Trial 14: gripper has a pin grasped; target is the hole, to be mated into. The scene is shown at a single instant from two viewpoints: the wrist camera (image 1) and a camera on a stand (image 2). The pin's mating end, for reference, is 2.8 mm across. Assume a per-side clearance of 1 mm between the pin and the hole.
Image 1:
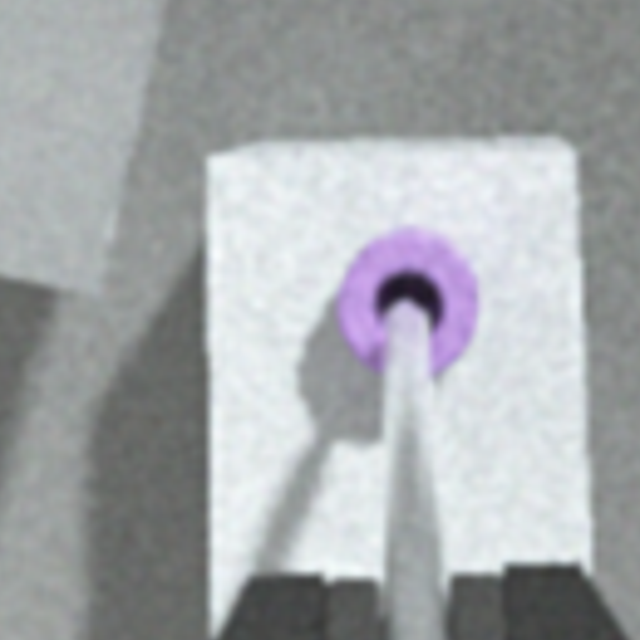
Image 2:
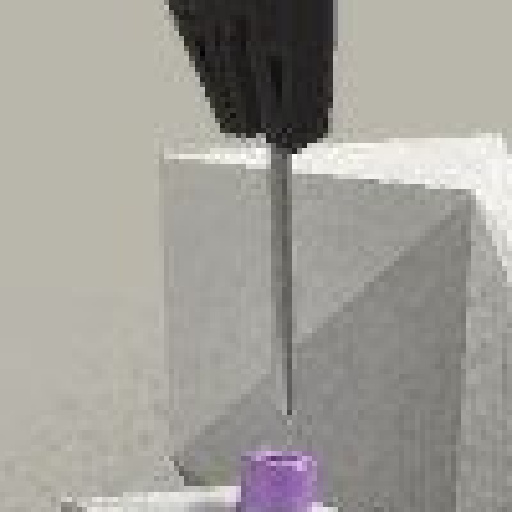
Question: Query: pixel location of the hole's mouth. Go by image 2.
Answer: (278, 456)

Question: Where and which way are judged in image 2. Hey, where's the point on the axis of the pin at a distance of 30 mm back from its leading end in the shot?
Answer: (281, 200)

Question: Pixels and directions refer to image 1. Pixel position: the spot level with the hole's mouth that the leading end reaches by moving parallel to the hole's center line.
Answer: (407, 297)

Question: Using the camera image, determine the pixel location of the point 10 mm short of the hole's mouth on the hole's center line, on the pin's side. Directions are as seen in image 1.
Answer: (400, 329)

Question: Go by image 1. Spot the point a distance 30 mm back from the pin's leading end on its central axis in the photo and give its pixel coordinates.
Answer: (412, 517)

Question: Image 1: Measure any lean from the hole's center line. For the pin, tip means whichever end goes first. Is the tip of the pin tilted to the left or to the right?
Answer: The tip is tilted to the left.

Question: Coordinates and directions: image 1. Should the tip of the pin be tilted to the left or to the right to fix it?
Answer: The tip should be tilted to the right.

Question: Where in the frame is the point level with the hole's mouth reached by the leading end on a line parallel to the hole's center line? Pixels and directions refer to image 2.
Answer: (283, 456)

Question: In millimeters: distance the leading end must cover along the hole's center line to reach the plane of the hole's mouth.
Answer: 4.0 mm

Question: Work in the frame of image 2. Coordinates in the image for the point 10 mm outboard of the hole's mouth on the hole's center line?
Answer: (286, 379)

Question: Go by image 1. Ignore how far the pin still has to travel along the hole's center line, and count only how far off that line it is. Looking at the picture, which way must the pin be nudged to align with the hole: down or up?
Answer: Down

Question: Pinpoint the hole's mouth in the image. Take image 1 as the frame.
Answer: (407, 308)

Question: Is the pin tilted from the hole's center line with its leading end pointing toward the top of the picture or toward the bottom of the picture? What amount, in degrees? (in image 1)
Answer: Up, 12°

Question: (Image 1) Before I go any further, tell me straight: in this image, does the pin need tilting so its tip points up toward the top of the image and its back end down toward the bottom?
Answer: No

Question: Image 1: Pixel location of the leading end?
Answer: (404, 304)

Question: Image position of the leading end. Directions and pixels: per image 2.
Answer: (286, 425)
